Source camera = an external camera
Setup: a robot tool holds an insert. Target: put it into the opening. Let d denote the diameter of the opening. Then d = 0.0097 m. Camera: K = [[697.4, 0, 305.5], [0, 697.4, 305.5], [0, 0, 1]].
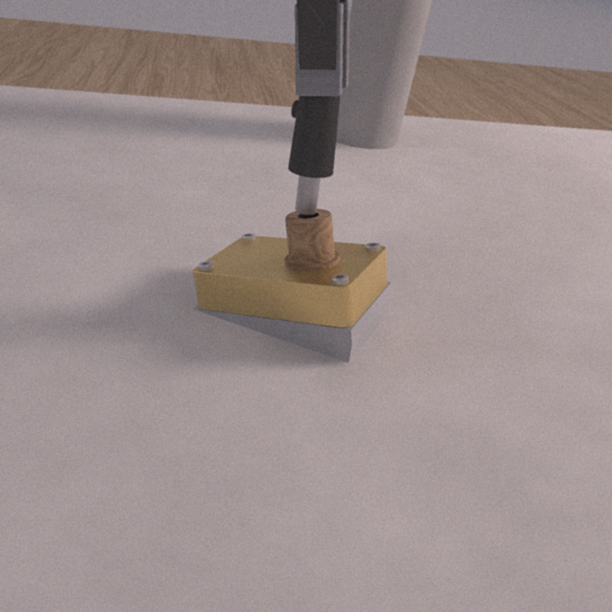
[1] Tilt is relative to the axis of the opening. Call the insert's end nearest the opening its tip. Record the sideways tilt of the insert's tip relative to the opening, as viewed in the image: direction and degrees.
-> Left, 11°
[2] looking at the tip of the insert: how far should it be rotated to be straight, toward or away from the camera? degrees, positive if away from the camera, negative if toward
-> -5°
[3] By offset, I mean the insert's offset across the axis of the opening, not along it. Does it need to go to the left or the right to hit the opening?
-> right
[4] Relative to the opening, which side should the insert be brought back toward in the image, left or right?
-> Right
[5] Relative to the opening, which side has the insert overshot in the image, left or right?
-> Left
